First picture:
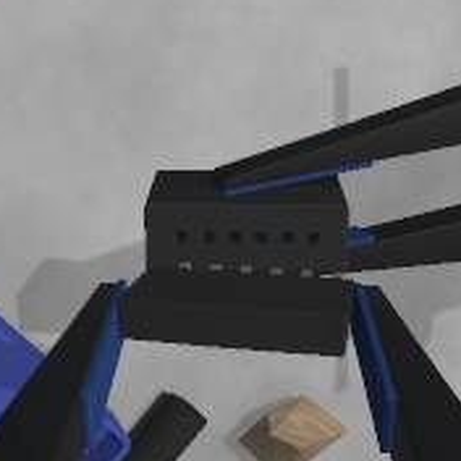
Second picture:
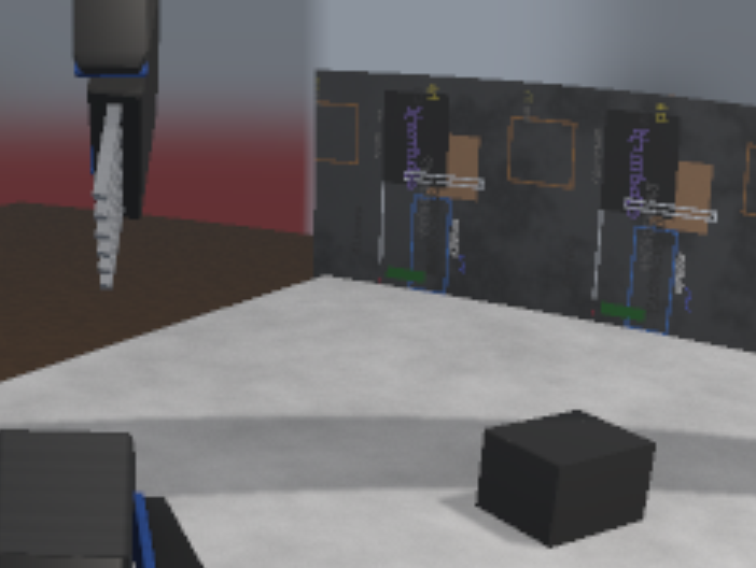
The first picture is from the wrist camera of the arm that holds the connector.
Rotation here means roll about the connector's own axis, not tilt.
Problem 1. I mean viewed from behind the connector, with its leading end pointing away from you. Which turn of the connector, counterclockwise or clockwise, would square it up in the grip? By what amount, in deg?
Counterclockwise, 1°
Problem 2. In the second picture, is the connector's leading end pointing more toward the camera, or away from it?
Toward
